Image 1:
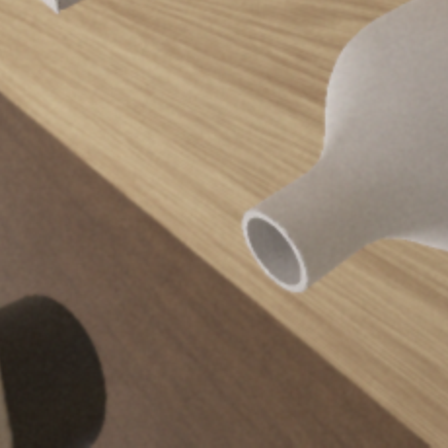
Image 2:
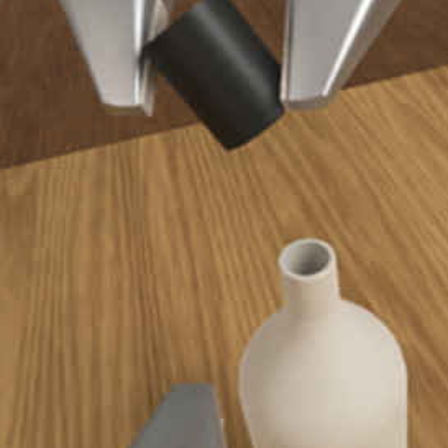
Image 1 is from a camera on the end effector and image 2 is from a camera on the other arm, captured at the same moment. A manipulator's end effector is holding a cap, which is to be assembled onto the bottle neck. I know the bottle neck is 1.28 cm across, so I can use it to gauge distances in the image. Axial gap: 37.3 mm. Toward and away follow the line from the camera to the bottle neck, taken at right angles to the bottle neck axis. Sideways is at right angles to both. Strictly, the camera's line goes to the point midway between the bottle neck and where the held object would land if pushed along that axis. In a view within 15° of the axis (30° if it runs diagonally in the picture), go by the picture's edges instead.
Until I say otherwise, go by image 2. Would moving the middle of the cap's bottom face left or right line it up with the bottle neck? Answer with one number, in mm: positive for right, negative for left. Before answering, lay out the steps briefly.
Leading end at [262, 120], bottle neck at [306, 258]
Gap along the axis ≈ 37.3 mm
Pushed straight on, it lands at [285, 263]
Its miss has a component of 22.0 px left
Scale that way ≈ 4.52 px/mm
Offset = 22.0 / 4.52 = 4.9 mm
=> 4.9

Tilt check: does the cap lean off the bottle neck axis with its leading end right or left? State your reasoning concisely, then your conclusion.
Leading end at [262, 120]
20 mm back along its center line: [191, 32]
If it were straight, that would be at [246, 17]
The difference has a component of 58.1 px left
At about 5.9 px/mm, that's 58.1 / 5.9 = 9.8 mm
Its rear end leans asin(9.8 / 20) = 29° that way, so its leading end points right
=> right

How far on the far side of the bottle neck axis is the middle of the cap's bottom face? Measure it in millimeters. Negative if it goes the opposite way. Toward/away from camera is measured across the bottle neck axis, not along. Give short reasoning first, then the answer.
Image 2: leading end at [262, 120], bottle neck at [306, 258]
Image 1: leading end at [49, 372], bottle neck at [272, 251]
Let g be the gap along the axis, d the offset away from image 2's camera, and s the offset to the right in image 2
s ≈ -4.9 mm
In image 2 it looks 26.1 mm out along the axis: 0.71 g + 0.7 d + 0.02 s = 26.1
In image 1 it looks 30.8 mm out along the axis: 0.88 g - 0.24 d + 0.42 s = 30.8
Solving: g = 37.2 mm, d = -0.3 mm
=> -0.3

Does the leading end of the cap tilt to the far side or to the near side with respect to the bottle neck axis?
near side
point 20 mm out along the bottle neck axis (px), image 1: [166, 324]
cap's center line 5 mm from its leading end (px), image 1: [20, 388]
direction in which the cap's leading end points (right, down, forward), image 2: [0.60, 0.74, 0.30]
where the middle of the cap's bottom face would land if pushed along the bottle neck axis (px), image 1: [270, 225]

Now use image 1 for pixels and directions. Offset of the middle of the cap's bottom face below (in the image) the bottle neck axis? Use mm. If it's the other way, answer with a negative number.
-3.0
